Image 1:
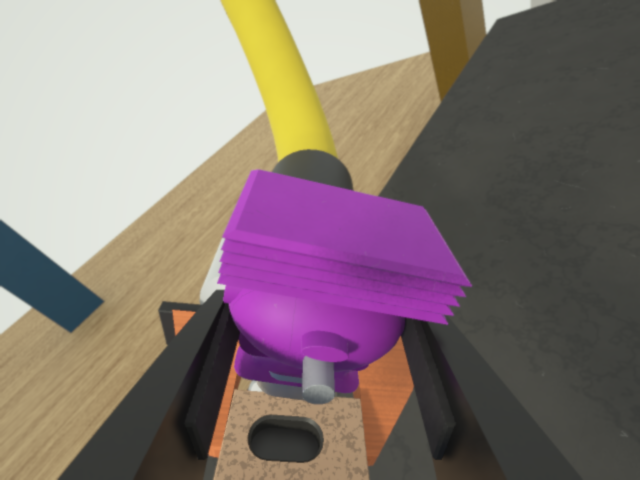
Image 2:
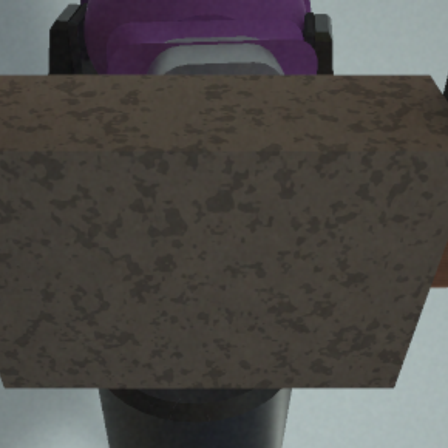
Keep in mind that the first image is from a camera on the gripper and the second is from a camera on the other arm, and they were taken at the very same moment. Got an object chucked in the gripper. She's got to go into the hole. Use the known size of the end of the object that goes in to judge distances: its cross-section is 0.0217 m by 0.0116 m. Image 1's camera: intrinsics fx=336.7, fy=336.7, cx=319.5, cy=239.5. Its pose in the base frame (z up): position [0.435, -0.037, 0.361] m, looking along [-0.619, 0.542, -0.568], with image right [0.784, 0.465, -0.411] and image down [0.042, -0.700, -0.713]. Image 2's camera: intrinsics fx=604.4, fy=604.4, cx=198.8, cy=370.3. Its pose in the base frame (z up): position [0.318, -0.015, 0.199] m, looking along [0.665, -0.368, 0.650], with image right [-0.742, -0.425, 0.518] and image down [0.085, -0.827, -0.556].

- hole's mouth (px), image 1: (286, 437)
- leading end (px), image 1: (293, 380)
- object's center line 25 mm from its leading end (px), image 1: (314, 316)
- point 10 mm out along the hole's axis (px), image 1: (288, 420)
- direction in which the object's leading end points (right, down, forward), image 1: [-0.24, 0.82, 0.52]
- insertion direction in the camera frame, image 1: [-0.12, 0.84, 0.53]
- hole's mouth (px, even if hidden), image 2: (225, 209)
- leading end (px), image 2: (219, 101)
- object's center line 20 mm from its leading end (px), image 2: (202, 51)
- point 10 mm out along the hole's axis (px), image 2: (223, 167)
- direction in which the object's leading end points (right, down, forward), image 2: [0.12, 0.73, -0.67]
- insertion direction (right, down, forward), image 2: [0.00, 0.73, -0.68]
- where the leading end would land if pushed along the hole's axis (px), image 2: (225, 209)
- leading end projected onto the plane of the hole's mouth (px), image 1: (286, 437)

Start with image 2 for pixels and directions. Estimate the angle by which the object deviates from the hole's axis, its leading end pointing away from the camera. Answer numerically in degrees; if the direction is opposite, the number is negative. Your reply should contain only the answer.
1

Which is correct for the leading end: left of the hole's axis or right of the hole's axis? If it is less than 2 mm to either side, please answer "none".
none

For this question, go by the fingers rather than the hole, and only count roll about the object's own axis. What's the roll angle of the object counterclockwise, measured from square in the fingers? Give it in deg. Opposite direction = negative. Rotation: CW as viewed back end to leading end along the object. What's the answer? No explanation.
1

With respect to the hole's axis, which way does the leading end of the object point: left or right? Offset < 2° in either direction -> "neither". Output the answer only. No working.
right

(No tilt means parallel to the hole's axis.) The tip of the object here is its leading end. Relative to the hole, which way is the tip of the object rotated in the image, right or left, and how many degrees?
Right, 7 degrees

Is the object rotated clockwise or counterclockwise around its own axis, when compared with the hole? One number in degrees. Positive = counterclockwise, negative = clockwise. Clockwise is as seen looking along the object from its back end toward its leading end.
1

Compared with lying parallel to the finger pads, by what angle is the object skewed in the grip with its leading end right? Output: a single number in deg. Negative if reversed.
14

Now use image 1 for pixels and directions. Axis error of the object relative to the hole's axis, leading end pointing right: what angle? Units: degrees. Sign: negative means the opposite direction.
-7

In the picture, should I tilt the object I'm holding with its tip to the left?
No
